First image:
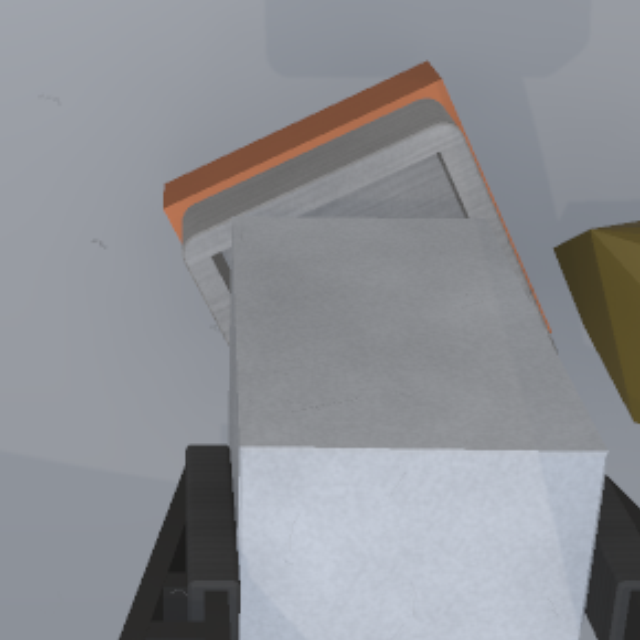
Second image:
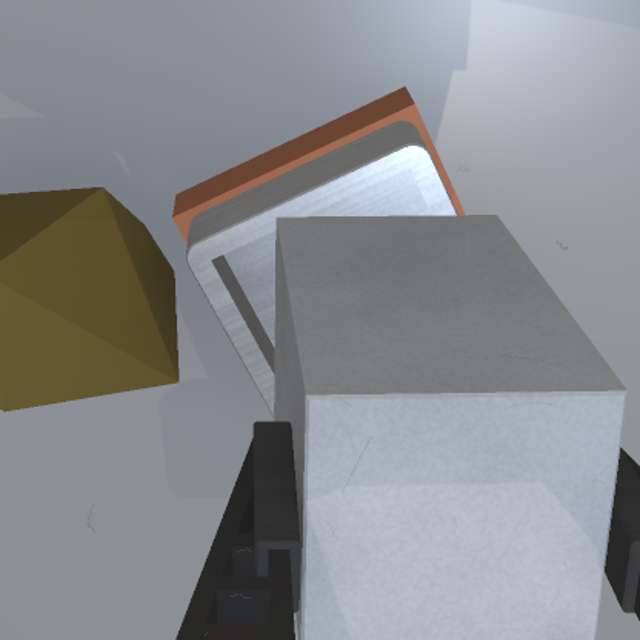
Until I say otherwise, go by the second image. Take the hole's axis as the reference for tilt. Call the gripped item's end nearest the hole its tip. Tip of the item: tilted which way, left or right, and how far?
2° to the left

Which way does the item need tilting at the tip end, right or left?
Right

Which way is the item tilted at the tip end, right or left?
Left

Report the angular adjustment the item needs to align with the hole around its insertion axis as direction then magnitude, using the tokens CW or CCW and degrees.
CCW 26

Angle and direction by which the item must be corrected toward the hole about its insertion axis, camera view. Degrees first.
26° counterclockwise

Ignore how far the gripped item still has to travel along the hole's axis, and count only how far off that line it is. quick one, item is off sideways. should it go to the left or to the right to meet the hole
to the left

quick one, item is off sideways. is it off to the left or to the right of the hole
to the right
